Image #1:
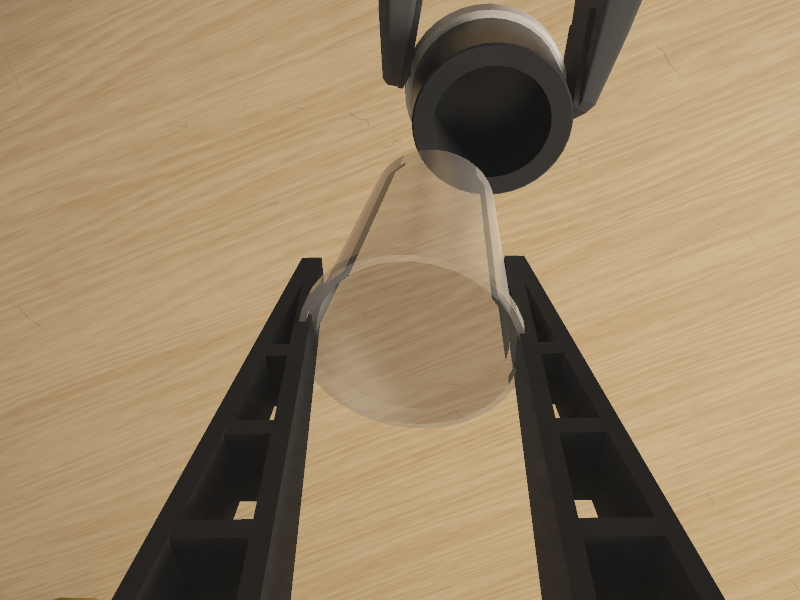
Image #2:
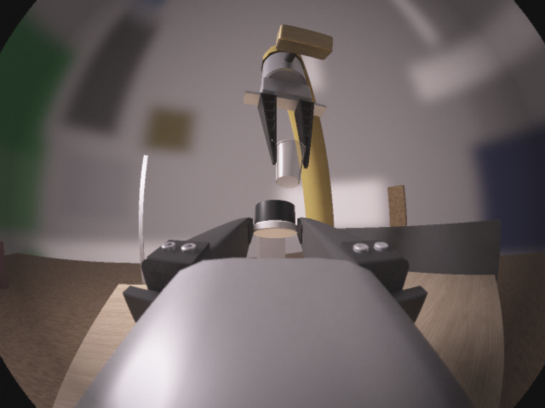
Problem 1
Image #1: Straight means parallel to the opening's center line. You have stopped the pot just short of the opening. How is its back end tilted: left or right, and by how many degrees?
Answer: Left, 7°
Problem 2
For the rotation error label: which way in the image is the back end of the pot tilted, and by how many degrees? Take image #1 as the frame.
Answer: Left, 7°
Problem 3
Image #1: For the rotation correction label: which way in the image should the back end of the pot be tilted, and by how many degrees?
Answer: Right, 7°
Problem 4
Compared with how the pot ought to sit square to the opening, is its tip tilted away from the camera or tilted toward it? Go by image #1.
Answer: Toward it
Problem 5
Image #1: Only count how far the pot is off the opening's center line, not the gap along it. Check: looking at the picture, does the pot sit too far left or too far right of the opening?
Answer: Too far left
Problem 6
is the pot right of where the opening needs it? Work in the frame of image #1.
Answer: no
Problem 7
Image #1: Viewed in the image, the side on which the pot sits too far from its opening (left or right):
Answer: Left
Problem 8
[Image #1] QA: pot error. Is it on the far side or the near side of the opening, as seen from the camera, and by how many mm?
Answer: Far side, 2.1 mm
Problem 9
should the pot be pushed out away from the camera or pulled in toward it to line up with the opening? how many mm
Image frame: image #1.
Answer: pulled in toward the camera, 2.1 mm
